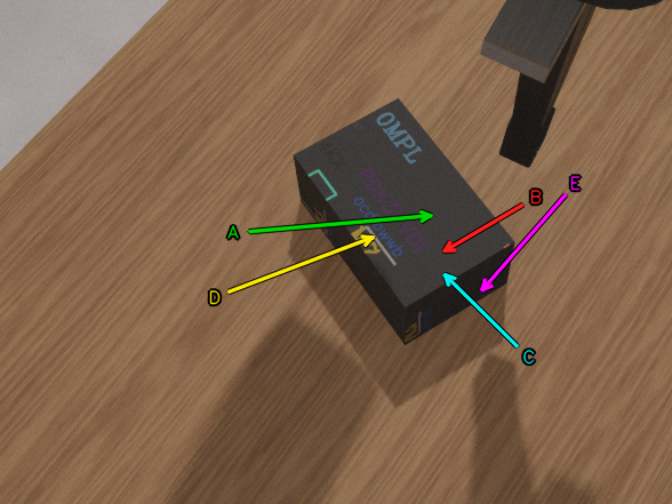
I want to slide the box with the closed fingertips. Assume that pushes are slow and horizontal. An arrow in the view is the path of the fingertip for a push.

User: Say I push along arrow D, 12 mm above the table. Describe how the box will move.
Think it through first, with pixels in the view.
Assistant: The push goes from (229, 291) to (372, 237).
In the view, it goes mostly right.
The center of mass is at (401, 220). Projected to the push's height, it's at (401, 225).
The push's line passes through the center of mass.
Pushing right, through the center of mass, slides it with almost no turn.
Answer: It slides along with almost no turn.
